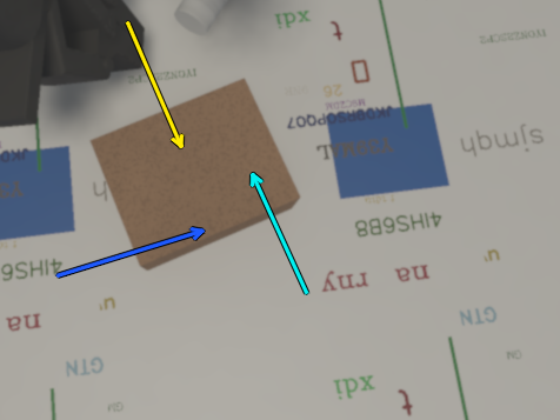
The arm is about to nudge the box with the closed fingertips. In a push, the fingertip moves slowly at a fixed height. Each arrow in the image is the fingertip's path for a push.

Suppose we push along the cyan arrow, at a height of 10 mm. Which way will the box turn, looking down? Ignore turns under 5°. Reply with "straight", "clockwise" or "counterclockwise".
counterclockwise
